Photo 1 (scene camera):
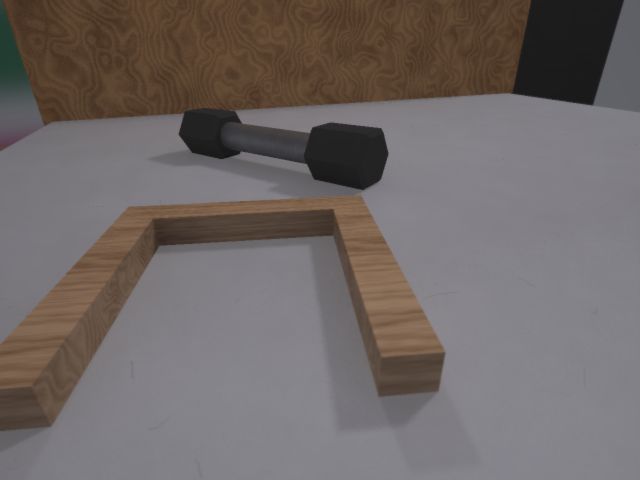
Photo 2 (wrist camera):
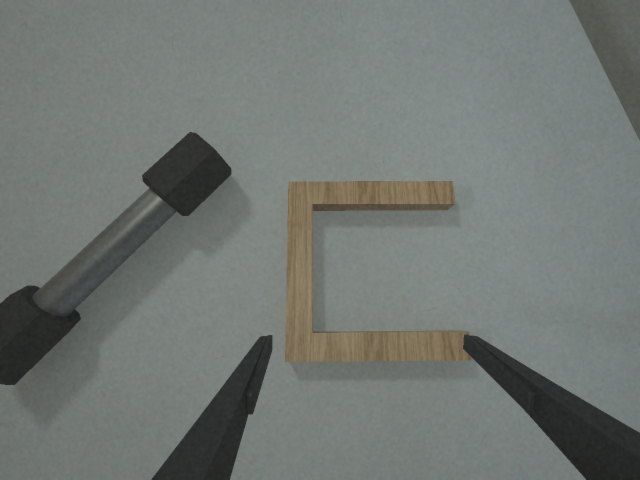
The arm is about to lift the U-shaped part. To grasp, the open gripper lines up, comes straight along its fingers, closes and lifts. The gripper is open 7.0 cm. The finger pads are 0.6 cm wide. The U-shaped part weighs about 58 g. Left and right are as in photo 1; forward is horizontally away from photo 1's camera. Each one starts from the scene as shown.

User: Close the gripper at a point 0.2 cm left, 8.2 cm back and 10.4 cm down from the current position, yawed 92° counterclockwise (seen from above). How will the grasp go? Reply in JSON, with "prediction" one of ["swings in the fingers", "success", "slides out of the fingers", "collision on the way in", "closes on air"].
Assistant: {"prediction": "success"}

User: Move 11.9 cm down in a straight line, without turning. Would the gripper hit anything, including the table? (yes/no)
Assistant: yes

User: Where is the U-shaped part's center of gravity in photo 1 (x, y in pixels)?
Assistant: [241, 255]

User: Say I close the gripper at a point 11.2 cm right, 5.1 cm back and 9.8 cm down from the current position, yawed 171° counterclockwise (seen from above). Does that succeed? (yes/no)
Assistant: no

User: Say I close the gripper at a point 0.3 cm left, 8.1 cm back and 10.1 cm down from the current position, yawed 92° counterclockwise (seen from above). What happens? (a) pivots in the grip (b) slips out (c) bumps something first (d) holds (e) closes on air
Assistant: d

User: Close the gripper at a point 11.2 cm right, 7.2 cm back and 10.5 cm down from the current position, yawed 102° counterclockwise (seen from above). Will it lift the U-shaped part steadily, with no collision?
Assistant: Yes.

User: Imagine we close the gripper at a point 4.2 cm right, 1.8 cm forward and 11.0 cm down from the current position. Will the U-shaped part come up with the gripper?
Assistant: Yes.

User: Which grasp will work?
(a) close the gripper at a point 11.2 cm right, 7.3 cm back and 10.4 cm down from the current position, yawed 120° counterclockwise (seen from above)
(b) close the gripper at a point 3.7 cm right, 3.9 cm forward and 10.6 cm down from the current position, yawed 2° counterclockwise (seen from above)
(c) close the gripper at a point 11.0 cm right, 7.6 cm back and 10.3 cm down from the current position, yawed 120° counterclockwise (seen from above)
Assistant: (b)

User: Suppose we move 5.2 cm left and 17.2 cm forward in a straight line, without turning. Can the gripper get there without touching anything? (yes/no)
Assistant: yes
